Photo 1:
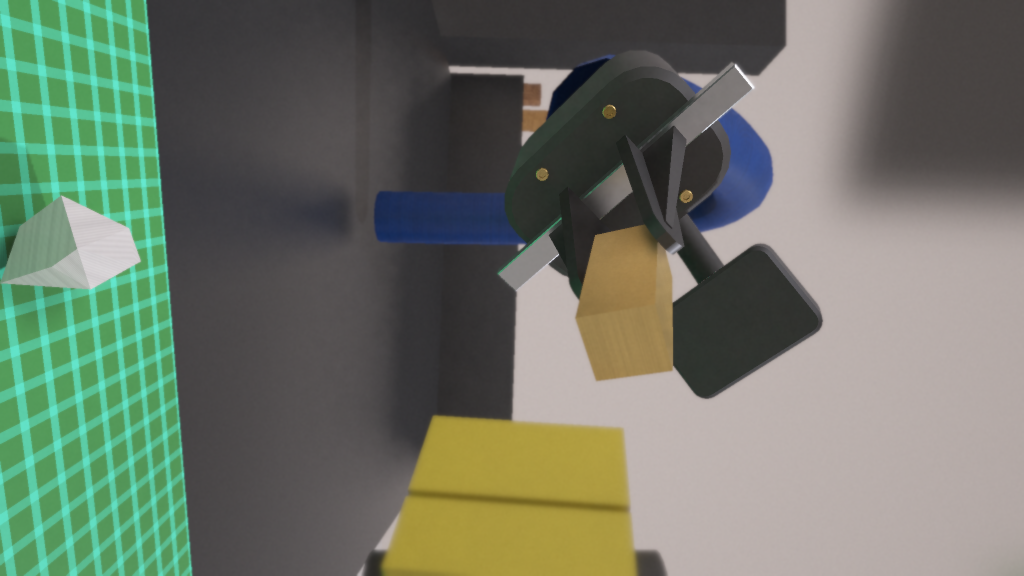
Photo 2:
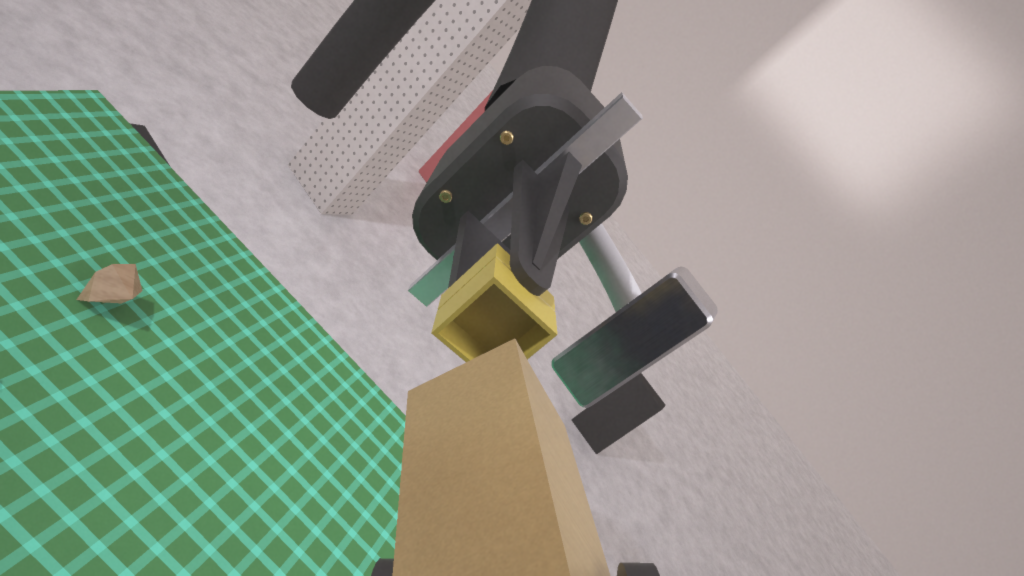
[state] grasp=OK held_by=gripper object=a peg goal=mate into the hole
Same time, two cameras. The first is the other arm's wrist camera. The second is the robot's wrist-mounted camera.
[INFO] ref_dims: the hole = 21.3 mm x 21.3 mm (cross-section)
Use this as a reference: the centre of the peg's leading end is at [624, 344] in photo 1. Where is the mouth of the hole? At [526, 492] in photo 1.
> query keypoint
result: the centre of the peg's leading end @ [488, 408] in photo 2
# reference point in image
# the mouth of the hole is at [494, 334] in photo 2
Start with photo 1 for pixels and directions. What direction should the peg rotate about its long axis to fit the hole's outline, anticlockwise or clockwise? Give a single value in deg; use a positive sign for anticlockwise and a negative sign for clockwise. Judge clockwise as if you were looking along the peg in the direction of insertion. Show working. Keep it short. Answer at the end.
Across its tip, its midline runs from [585, 350] to [664, 338]
Matched to the hole, that would run from [584, 340] to [665, 349]
So it's rolled about 18° clockwise
=> 18
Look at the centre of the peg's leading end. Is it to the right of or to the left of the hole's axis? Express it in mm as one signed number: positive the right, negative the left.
16.9
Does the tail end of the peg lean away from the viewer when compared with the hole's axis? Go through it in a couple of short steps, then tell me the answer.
Tip at [624, 344]
30 mm back along its center line: [631, 282]
If it were straight, that would be at [617, 287]
The difference has a component of 5.1 px toward the viewer
At about 3.26 px/mm, that's 5.1 / 3.26 = 1.6 mm
Its tail end leans asin(1.6 / 30) = 3° that way, so its tip points away from the viewer
=> No
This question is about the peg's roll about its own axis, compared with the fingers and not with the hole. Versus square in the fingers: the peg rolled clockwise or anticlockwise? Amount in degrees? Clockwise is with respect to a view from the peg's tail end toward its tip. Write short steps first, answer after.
Across its tip, its midline runs from [585, 350] to [664, 338]
Square in the fingers, that would run from [594, 364] to [655, 324]
So it's rolled about 27° anticlockwise
=> Anticlockwise, 27°
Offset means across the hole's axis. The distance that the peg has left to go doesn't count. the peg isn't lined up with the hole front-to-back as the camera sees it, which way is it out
back, away from the camera
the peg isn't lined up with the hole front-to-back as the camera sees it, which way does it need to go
forward, toward the camera
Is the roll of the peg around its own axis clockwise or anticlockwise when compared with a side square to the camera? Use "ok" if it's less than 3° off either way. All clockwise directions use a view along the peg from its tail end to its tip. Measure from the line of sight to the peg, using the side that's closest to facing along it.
Clockwise
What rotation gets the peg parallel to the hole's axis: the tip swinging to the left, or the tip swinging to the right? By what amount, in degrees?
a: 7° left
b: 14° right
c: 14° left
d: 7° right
d
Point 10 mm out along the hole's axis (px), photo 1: [531, 443]
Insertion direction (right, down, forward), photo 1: [-0.10, 0.45, -0.89]
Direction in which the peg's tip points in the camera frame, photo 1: [-0.21, 0.50, -0.84]
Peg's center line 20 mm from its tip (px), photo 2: [499, 496]
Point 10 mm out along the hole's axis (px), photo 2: [492, 353]
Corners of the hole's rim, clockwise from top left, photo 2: [438, 333], [493, 283], [550, 334], [494, 380]
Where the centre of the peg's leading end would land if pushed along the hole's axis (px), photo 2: [501, 254]
